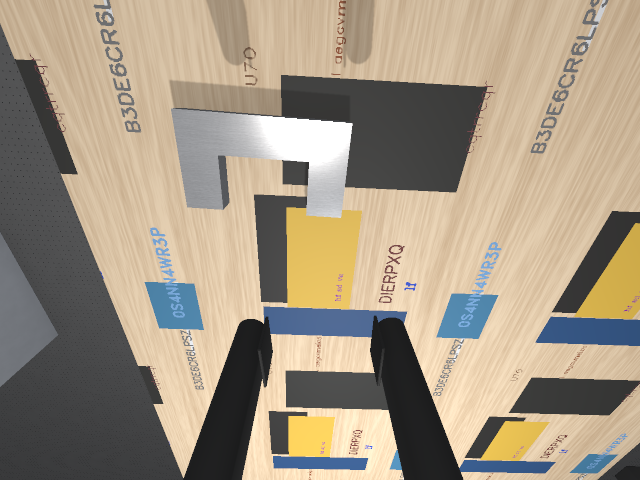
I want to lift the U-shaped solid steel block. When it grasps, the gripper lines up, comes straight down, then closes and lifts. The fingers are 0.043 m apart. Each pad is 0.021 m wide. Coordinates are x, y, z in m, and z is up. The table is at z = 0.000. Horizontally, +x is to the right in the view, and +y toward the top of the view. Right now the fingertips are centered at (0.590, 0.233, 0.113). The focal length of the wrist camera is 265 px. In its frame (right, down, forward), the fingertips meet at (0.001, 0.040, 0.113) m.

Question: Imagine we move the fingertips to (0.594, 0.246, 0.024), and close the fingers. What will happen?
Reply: The fingers miss it, and close on air.

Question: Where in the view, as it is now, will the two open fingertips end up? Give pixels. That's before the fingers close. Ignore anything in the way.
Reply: (295, 222) and (356, 221)

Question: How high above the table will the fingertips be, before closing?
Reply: 0.024 m

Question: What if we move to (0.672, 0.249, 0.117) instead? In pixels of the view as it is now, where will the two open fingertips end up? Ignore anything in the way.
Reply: (479, 314) and (591, 313)

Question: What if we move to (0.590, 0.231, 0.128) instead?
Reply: (264, 370) and (378, 369)

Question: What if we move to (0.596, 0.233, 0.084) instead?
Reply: (291, 292) and (373, 291)

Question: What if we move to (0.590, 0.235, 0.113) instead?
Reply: (270, 331) and (372, 330)

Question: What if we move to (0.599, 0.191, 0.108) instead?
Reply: (297, 387) and (380, 386)

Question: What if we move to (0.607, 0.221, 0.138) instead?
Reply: (310, 411) and (428, 410)
